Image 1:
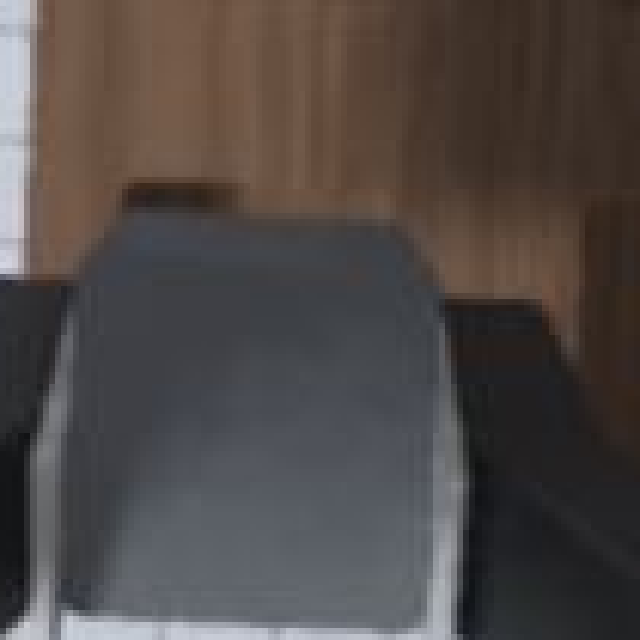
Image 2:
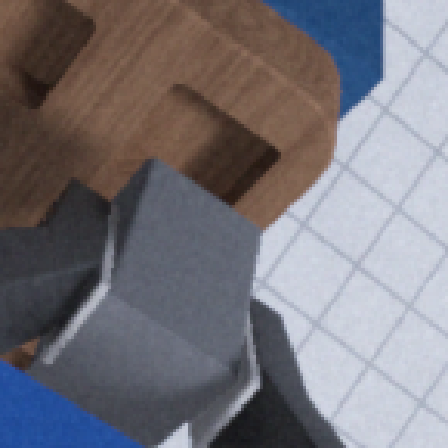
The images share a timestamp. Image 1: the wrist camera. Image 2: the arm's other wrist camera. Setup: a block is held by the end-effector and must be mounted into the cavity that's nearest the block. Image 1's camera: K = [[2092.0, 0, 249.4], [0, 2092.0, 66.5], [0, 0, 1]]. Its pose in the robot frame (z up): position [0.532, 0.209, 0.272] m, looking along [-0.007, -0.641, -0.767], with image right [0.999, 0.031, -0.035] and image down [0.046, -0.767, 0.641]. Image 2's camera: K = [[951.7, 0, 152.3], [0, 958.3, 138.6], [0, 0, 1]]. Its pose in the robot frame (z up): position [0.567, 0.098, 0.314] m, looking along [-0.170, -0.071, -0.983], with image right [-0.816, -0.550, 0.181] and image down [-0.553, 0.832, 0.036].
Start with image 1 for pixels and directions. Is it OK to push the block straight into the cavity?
Yes. It's lined up and straight, so slide it straight in.
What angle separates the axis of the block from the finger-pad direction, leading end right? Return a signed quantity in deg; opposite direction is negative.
0
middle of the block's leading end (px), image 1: [254, 362]
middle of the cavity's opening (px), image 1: [251, 319]
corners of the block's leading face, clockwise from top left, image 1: [113, 208], [409, 222], [395, 516], [100, 502]
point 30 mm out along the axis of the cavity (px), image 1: [248, 383]
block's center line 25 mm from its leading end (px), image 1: [251, 430]
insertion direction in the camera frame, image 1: [0.01, -0.02, 1.00]
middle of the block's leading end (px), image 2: [170, 233]
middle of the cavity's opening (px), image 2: [194, 158]
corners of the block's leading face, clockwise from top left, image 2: [151, 153], [266, 231], [187, 305], [79, 236]
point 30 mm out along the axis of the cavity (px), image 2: [159, 276]
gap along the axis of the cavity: 20.6 mm
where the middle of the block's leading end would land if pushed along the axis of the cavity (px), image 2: [193, 157]
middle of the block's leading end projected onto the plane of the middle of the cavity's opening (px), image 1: [256, 321]
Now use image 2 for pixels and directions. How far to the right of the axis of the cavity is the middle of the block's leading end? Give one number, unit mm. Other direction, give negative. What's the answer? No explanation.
-0.3
